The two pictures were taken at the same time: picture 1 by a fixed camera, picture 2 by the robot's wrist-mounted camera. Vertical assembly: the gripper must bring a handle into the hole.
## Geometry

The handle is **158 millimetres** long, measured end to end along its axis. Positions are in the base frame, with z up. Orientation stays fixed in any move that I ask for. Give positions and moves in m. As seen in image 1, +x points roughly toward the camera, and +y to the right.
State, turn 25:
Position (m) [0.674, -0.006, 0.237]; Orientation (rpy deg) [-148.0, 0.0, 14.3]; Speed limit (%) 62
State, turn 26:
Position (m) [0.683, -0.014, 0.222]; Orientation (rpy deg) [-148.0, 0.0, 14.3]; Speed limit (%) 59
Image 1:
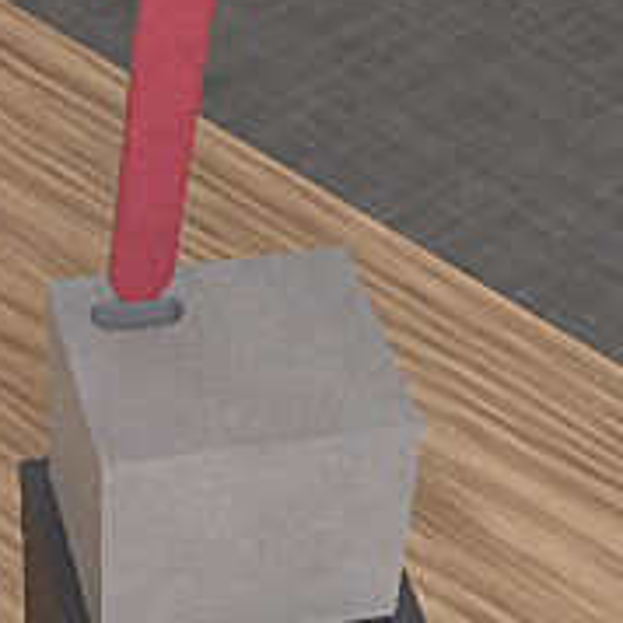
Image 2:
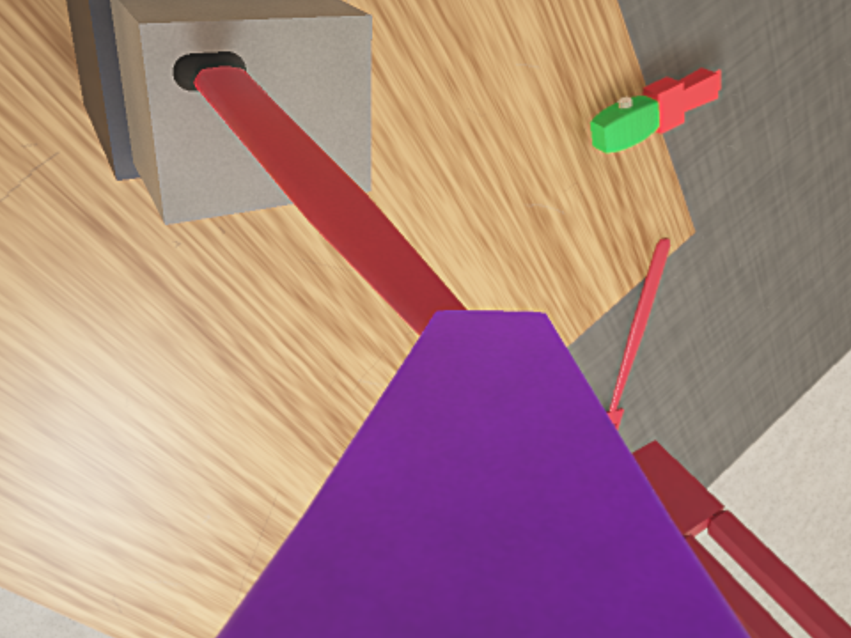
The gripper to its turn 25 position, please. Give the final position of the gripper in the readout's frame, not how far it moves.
[0.674, -0.006, 0.237]

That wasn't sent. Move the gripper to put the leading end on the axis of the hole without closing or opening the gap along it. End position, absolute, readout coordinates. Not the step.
[0.683, -0.014, 0.222]
